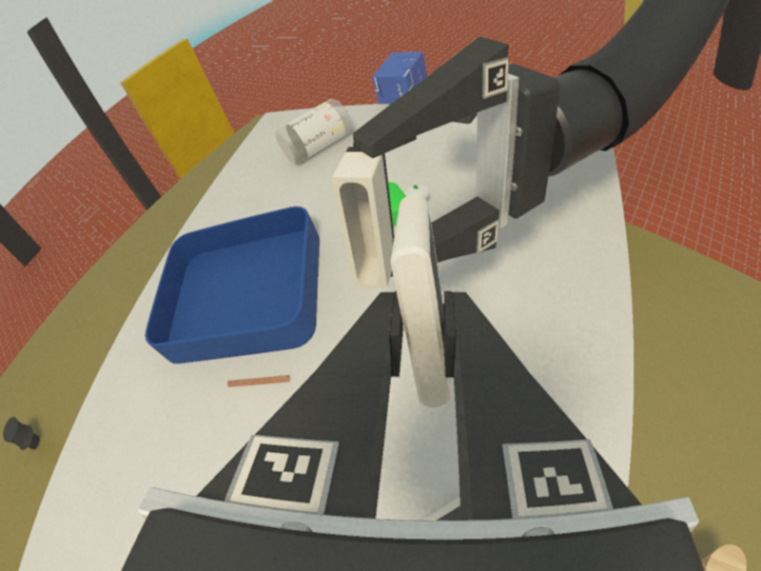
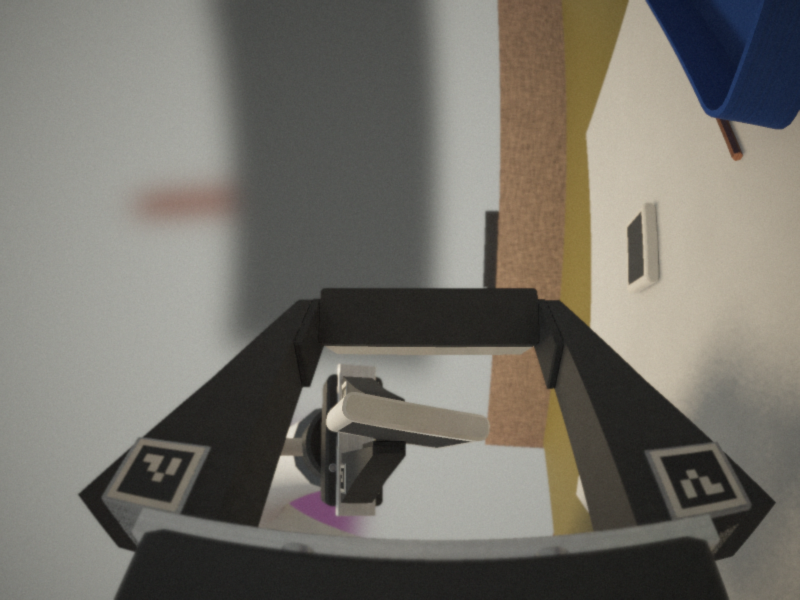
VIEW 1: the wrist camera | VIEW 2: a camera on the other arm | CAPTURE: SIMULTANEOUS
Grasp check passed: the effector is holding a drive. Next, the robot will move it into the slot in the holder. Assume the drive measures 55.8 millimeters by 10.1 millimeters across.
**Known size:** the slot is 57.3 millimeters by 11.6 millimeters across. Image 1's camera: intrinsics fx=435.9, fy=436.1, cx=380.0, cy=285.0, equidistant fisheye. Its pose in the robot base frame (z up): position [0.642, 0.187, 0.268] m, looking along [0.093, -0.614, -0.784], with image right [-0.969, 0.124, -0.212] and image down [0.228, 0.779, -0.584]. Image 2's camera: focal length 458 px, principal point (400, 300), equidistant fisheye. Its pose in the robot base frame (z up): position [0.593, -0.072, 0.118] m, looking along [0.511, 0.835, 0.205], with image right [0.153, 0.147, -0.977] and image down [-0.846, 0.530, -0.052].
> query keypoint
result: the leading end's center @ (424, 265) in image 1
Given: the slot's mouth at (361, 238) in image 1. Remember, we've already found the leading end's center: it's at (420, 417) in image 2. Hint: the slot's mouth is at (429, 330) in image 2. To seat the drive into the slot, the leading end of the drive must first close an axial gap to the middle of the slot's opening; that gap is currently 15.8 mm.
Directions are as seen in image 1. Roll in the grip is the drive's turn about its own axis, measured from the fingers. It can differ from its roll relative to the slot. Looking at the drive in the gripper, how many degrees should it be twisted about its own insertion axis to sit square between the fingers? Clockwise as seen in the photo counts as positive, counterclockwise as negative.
9°

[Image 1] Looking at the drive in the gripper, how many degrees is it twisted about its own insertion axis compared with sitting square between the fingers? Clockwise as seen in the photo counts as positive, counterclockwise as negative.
-9°

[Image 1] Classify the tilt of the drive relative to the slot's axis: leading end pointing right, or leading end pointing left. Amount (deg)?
Left, 3 degrees

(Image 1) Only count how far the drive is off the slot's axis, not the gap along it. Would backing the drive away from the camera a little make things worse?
No

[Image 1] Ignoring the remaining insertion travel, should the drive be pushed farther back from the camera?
Yes.

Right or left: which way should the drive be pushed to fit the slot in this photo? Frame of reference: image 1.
It should be pushed to the left.

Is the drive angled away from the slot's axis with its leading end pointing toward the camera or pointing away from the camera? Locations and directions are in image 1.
Away

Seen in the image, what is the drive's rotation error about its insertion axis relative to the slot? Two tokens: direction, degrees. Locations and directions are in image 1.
anticlockwise 8

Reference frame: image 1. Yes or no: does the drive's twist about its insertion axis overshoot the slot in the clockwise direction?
No

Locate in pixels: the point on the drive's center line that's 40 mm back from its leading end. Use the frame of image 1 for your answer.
(424, 323)

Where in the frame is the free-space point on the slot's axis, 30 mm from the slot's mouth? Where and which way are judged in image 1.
(343, 291)

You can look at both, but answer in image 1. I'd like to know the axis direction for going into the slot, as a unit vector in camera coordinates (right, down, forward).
[0.21, -0.73, 0.65]

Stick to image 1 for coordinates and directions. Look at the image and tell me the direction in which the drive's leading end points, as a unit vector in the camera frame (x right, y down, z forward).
[0.09, -0.47, 0.88]

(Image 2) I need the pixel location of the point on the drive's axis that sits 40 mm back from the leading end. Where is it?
(391, 428)

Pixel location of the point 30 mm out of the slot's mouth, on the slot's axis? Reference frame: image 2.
(429, 343)

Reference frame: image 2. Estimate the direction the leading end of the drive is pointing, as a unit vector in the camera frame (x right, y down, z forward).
[0.27, -0.36, -0.89]

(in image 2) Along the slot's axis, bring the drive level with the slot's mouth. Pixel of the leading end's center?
(419, 418)

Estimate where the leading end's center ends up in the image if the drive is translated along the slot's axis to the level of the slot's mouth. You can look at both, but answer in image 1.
(429, 237)

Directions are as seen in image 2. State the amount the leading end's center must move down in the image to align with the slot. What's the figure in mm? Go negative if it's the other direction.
-28.6

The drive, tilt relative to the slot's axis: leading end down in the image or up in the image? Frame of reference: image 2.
Up
